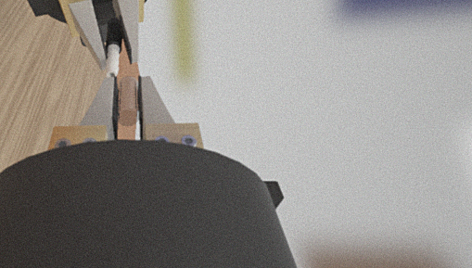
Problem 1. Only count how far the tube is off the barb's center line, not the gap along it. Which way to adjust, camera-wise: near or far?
Far.
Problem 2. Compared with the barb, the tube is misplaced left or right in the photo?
Right
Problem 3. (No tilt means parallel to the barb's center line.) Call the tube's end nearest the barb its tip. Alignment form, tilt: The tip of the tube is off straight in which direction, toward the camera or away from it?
The tip is off straight by 9° away from the camera.
